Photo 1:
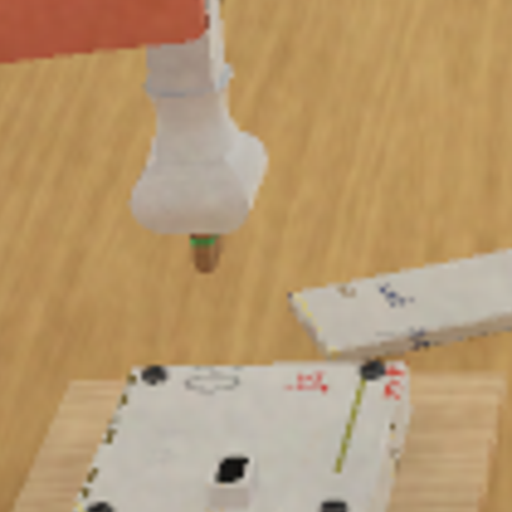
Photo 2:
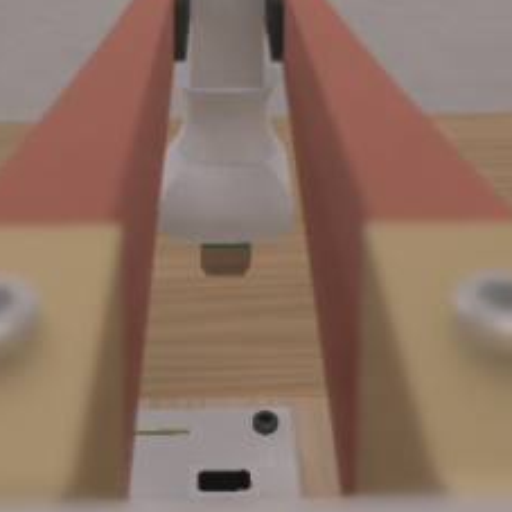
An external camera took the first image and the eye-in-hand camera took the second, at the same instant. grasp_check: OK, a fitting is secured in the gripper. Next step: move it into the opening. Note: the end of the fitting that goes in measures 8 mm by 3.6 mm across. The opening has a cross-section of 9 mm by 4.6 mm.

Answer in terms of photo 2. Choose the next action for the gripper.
It's lined up and straight, so slide it straight in.

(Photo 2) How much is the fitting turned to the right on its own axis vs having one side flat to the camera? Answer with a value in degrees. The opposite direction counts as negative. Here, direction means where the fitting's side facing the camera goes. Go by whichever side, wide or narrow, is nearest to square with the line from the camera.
+0.5

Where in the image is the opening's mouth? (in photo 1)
(231, 469)

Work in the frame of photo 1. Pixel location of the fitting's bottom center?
(208, 264)

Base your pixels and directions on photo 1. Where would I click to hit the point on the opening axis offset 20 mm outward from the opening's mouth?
(219, 362)

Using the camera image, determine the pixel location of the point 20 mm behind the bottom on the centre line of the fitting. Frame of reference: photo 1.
(196, 152)

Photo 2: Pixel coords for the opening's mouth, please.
(224, 480)

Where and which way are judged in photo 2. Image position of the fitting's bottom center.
(225, 271)

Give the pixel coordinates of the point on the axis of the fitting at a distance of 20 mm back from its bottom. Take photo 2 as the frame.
(226, 153)

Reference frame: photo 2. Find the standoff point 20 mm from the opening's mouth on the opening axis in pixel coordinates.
(224, 372)

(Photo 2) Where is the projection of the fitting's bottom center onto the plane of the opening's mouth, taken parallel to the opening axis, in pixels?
(224, 480)

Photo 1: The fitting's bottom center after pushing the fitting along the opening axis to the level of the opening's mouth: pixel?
(231, 469)

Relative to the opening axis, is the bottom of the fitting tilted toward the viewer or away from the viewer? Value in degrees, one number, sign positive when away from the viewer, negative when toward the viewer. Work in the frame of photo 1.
0.0
